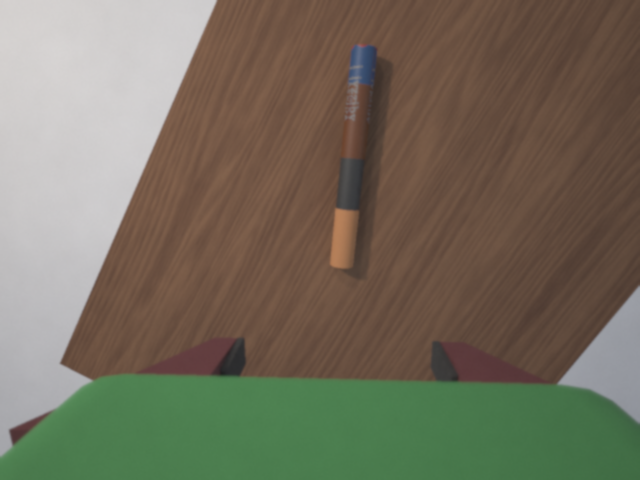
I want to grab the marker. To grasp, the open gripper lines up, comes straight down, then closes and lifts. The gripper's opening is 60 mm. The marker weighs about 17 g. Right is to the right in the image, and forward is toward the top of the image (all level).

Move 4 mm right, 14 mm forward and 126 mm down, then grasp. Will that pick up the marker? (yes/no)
no
